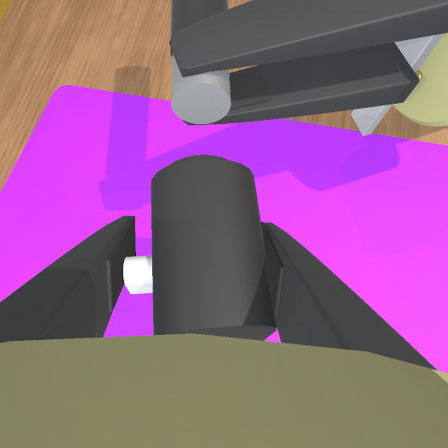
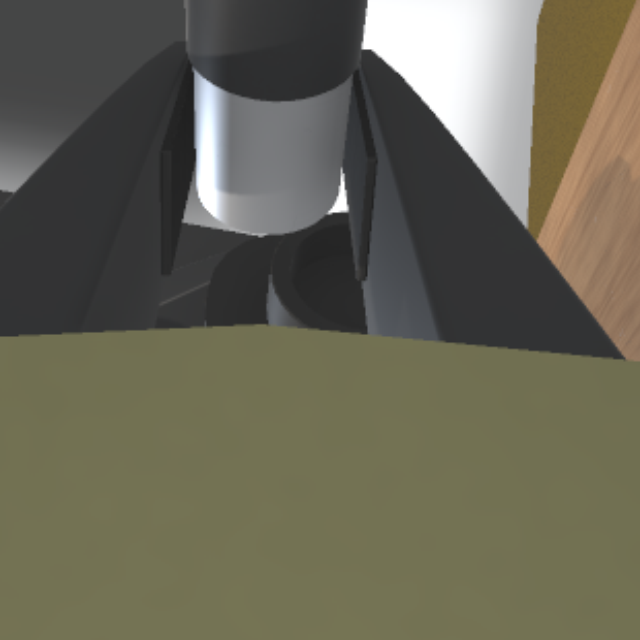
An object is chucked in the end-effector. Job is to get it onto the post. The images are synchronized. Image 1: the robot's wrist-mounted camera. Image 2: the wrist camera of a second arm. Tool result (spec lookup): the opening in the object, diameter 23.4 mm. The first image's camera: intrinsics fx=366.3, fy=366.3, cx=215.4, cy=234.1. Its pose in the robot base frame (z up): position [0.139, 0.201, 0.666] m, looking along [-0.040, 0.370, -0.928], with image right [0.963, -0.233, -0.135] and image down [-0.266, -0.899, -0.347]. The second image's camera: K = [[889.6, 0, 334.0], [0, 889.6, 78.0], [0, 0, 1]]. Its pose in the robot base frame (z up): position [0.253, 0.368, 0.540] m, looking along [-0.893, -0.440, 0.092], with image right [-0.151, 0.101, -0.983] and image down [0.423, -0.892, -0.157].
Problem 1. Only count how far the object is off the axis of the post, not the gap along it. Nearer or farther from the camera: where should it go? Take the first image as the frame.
nearer
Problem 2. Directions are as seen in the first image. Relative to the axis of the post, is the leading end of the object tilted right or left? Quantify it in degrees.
3° left
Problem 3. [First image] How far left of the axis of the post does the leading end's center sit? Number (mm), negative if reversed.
0.6
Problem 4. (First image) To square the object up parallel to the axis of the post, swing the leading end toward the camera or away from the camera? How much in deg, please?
2° toward
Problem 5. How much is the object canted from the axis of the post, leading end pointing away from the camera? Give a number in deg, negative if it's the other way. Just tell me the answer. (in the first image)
2
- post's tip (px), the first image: (201, 105)
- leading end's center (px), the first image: (200, 177)
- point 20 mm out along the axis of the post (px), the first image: (201, 151)
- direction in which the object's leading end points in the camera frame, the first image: [-0.09, -0.91, 0.40]
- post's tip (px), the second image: (268, 180)
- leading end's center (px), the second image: (360, 273)
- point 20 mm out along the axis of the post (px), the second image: (265, 266)
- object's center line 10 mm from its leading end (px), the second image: (352, 312)
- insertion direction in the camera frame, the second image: [0.08, -0.78, -0.62]
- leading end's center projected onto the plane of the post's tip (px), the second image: (373, 183)
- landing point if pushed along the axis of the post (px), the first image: (199, 132)
